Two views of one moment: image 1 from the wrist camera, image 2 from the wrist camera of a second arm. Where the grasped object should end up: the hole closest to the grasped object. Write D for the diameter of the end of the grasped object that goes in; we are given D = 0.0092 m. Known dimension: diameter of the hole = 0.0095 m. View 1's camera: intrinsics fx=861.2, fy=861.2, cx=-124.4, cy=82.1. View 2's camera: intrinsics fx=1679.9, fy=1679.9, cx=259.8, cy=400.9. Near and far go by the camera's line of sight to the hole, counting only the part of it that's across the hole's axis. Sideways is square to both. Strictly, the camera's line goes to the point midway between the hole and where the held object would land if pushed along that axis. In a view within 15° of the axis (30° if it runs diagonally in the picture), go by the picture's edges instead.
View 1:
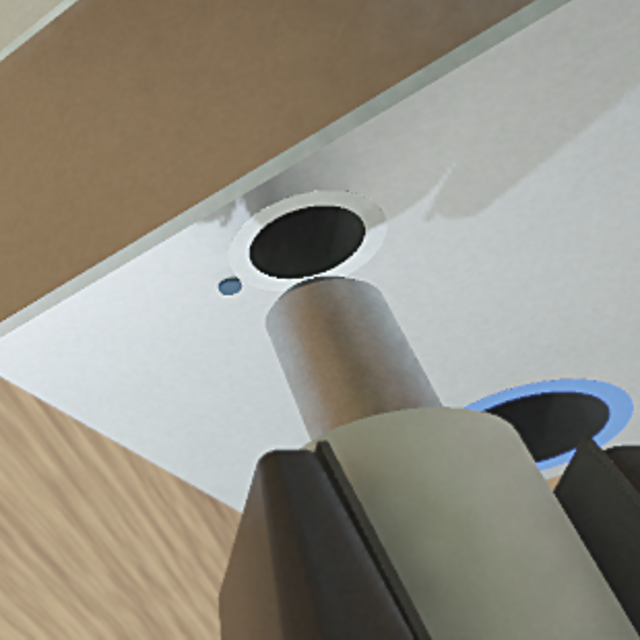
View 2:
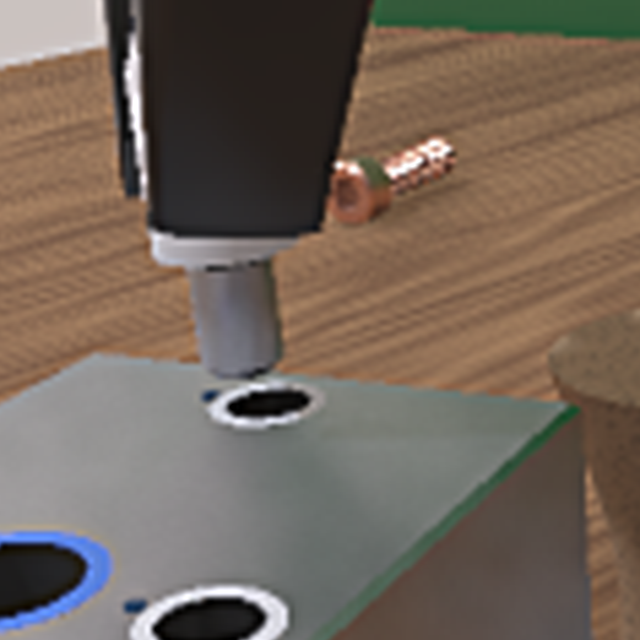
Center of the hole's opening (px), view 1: (306, 243)
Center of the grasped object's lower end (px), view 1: (317, 299)
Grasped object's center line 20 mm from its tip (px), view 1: (437, 557)
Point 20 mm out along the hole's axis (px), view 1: (423, 474)
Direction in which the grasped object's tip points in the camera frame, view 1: [0.00, -0.64, 0.77]
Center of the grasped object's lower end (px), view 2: (244, 370)
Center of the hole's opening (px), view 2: (268, 403)
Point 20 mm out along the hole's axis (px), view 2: (247, 225)
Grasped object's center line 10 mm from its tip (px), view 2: (232, 281)
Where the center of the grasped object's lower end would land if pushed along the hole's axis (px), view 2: (248, 406)
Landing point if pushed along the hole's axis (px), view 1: (297, 259)
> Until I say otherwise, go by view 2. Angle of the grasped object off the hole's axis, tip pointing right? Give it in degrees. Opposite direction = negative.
1
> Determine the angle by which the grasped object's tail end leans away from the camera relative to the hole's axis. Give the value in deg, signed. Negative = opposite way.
0
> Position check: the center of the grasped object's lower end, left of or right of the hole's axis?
Left
